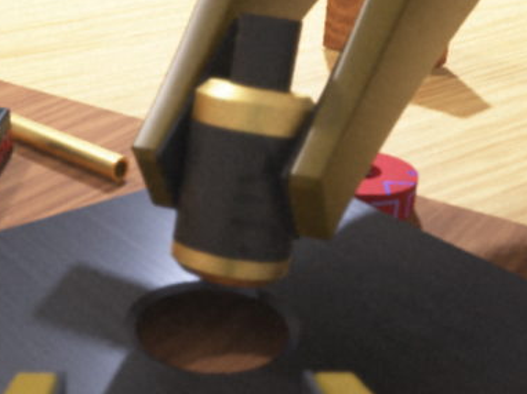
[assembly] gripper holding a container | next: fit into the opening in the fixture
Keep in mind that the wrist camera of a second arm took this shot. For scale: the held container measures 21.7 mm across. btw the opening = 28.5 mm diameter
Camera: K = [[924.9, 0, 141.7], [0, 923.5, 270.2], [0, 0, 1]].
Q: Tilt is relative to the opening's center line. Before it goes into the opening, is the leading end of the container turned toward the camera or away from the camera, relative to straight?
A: toward
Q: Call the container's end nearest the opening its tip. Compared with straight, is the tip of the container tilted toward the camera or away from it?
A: The tip is tilted 14.7° toward the camera.
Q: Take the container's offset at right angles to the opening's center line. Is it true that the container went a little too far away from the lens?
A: Yes
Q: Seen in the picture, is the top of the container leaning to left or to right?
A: right
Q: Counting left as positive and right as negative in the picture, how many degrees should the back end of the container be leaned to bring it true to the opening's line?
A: 6.9°
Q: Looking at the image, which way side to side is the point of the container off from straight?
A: Left
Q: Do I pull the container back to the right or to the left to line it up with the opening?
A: left
